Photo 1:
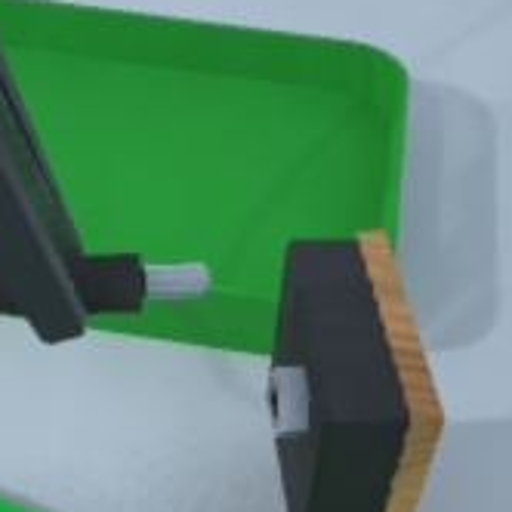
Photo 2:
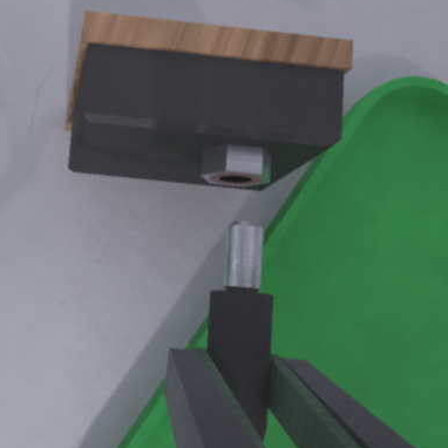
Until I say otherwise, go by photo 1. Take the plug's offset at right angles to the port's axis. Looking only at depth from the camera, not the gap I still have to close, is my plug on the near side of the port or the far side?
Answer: It's on the near side.
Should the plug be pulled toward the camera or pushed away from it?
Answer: pushed
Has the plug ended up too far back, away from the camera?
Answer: No
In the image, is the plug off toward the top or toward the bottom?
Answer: Top
